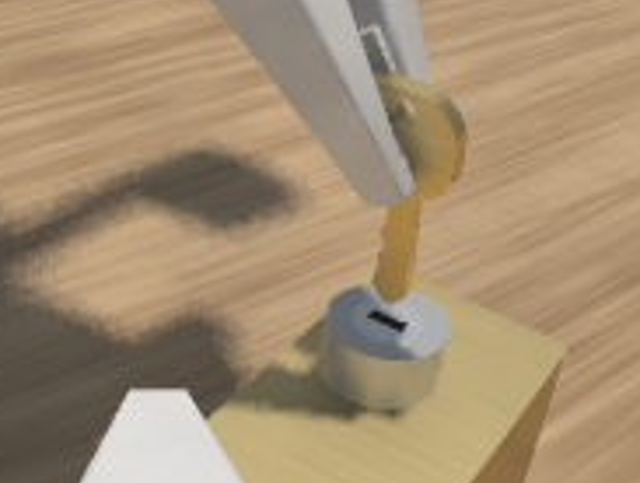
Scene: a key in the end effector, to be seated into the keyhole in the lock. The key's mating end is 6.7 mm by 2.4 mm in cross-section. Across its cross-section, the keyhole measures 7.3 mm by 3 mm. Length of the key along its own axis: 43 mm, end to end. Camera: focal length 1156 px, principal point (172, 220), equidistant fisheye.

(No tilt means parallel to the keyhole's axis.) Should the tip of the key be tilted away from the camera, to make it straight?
No
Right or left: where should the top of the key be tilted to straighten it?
right
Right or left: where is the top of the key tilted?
left
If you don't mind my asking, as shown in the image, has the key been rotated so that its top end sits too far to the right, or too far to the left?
Its top end sits 3° too far to the left.
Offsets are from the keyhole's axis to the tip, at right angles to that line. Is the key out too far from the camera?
No
